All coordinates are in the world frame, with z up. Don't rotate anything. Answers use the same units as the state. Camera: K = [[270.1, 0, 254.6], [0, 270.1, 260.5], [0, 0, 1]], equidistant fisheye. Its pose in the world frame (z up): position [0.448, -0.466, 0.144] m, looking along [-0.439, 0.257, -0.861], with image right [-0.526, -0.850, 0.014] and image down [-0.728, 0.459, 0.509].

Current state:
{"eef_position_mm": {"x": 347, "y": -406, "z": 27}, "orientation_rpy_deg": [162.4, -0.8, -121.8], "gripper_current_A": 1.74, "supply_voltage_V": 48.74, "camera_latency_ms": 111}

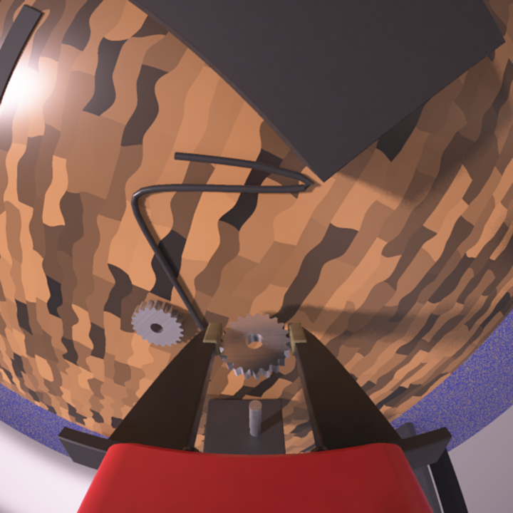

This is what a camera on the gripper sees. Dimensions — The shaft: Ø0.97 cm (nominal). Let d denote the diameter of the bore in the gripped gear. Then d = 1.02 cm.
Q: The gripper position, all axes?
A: {"x": 347, "y": -406, "z": 27}
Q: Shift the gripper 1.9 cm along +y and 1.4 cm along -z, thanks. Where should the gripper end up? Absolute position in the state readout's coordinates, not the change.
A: {"x": 347, "y": -387, "z": 13}
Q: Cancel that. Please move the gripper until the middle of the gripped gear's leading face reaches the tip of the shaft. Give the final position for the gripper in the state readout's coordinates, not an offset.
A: {"x": 288, "y": -370, "z": 27}
